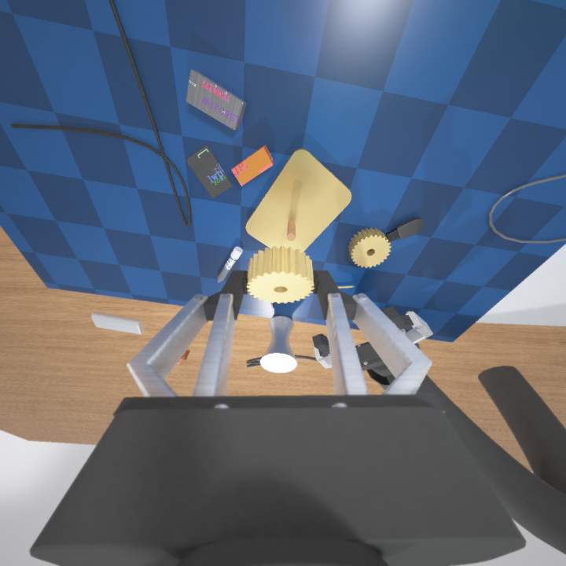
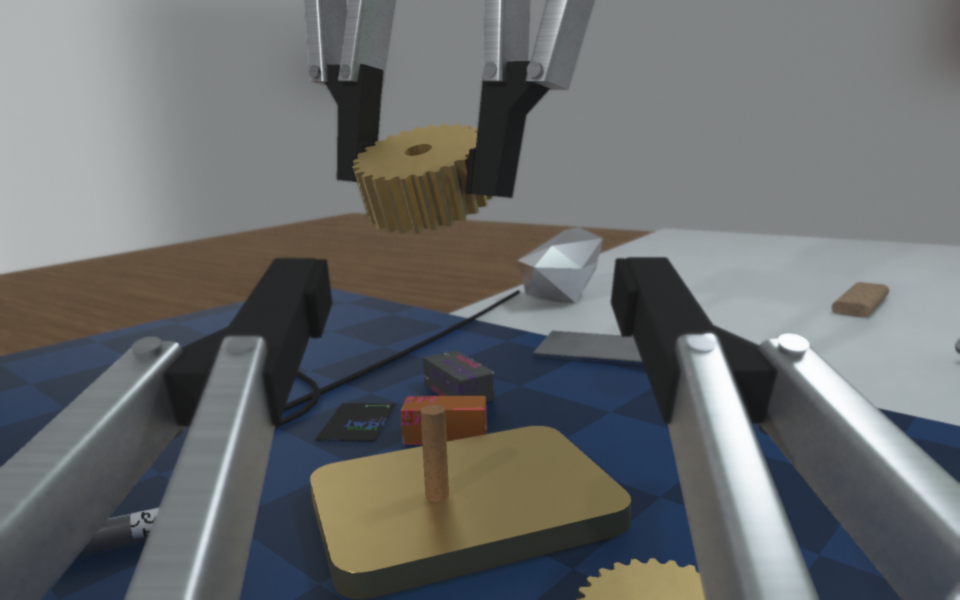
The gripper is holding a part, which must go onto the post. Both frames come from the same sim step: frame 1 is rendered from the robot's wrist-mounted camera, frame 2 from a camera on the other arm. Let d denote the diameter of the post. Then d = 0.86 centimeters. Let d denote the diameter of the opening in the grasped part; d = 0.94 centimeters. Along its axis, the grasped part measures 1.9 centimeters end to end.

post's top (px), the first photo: (291, 237)
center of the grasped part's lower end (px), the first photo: (280, 265)
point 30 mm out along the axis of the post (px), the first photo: (290, 252)
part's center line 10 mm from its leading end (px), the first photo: (280, 278)
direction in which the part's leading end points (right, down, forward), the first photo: [-0.01, -0.87, 0.49]
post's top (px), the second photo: (432, 409)
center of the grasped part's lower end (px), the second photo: (431, 201)
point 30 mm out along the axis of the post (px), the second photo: (428, 327)
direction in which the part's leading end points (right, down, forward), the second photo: [0.19, 0.82, 0.55]
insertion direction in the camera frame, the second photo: [0.03, 0.97, 0.25]
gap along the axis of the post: 71 mm
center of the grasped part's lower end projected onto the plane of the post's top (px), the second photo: (440, 392)
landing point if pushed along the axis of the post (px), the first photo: (284, 224)
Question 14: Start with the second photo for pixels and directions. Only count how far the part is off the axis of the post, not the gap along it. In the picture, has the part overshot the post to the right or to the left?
It has overshot to the right.
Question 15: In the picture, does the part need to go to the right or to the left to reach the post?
It needs to go to the left.
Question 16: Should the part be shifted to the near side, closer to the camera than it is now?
Yes
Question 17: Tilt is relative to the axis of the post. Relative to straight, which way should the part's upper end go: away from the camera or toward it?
Its upper end should go away from the camera.
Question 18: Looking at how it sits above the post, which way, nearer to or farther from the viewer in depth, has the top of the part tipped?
Toward the viewer
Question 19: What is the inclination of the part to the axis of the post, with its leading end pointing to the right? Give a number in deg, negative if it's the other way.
10
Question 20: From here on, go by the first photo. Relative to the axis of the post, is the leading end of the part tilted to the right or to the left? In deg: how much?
4° left
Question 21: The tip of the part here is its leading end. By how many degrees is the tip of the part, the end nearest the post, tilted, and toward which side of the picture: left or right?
4° to the left
